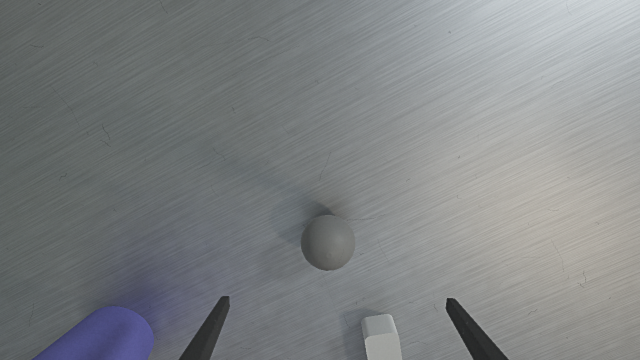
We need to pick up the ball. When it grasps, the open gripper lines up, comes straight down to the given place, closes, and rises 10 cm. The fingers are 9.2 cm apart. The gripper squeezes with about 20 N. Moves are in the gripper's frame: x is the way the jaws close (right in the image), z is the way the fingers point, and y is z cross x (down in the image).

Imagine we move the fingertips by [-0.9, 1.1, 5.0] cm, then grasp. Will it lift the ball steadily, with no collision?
No

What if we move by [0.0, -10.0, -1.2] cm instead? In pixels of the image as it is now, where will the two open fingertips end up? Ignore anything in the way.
[201, 43] and [497, 49]
